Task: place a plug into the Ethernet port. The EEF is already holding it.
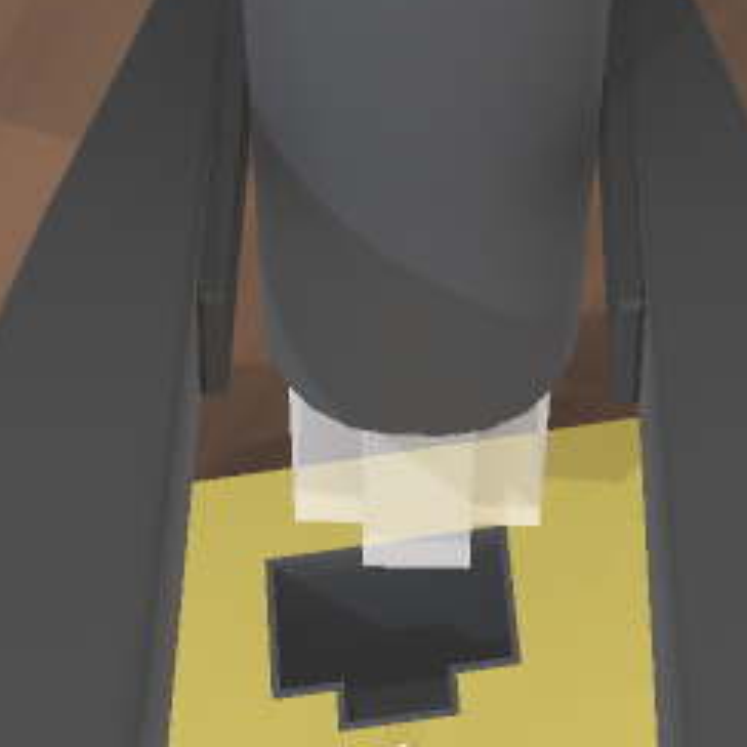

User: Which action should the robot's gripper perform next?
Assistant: Swing the plug's rear end 8 degrees to the left and 5 degrees further from the camera, pivoting on its tip. Turn it 6 degrees anticlockwise, as seen from its rear end. Shift the plug 3.5 mm to the left. Then push it straight in.
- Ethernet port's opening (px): [390, 611]
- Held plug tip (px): [418, 461]
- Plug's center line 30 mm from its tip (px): [424, 127]
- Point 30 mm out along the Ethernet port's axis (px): [289, 297]
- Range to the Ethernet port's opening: 17.5 cm
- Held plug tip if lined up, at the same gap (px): [347, 475]
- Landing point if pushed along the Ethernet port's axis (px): [457, 597]
